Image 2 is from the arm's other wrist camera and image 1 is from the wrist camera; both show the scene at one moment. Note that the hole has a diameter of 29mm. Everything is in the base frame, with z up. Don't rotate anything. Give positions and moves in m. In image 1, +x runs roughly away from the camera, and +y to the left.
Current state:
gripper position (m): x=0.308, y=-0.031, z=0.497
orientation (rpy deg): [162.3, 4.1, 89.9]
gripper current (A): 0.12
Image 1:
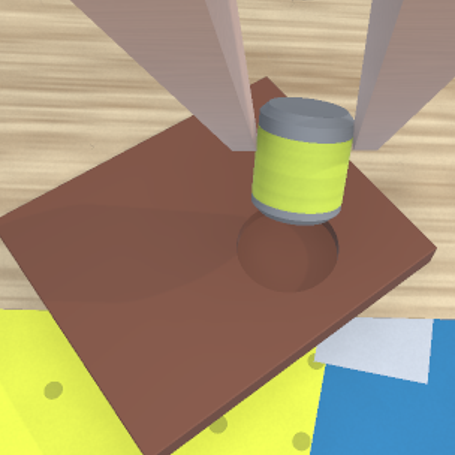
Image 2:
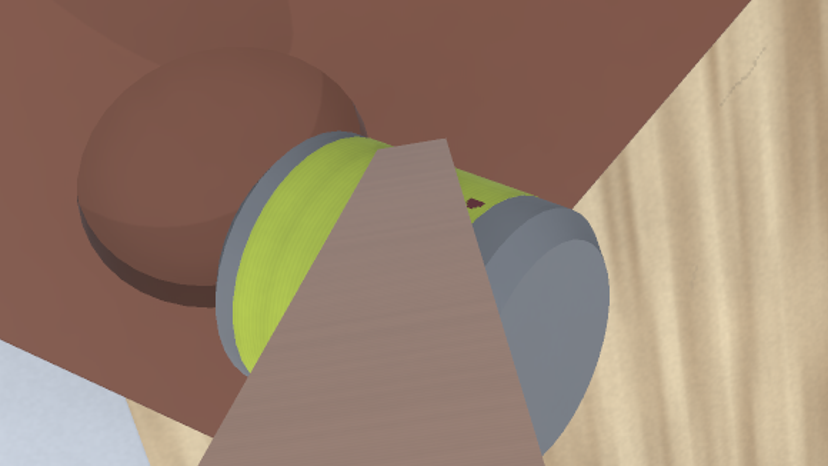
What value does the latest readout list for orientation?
[162.3, 4.1, 89.9]
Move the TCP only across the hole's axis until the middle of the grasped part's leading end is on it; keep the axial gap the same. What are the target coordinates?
x=0.304, y=-0.030, z=0.497
